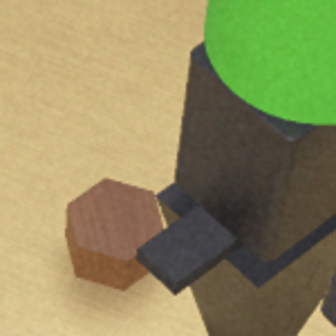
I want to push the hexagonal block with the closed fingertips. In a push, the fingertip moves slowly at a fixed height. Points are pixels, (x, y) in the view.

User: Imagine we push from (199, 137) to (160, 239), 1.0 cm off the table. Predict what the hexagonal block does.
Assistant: It slides, and turns clockwise by about 30° (seen from above).
